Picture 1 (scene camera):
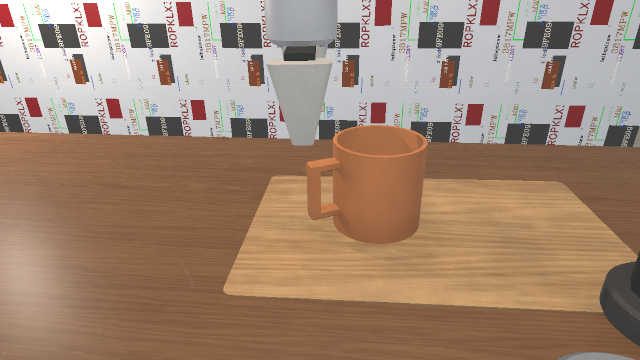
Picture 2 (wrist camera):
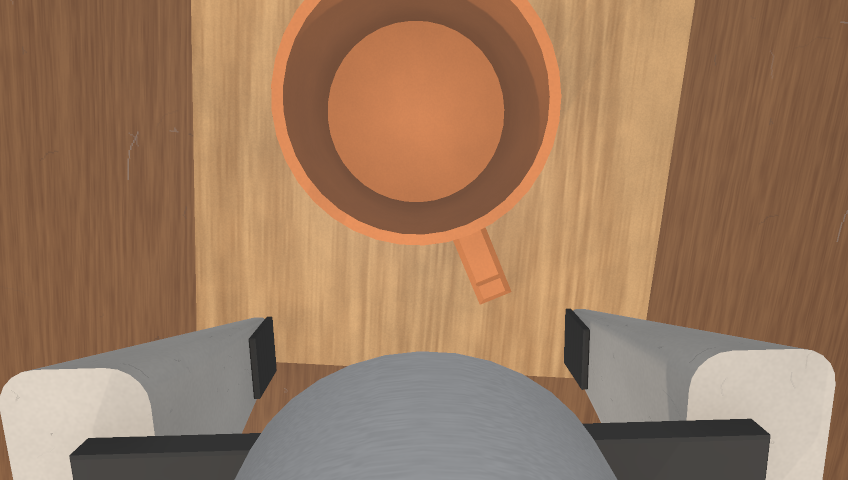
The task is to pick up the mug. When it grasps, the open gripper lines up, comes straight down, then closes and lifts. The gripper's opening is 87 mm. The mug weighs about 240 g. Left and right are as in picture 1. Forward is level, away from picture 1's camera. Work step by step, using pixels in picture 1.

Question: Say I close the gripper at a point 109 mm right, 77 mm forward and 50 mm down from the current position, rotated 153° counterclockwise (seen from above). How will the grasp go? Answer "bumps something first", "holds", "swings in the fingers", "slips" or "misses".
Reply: Open fingertips: (392, 160) and (414, 135)
Their height above the table: 50 mm
Way in: a finger hits the mug at (402, 128).
Answer: bumps something first
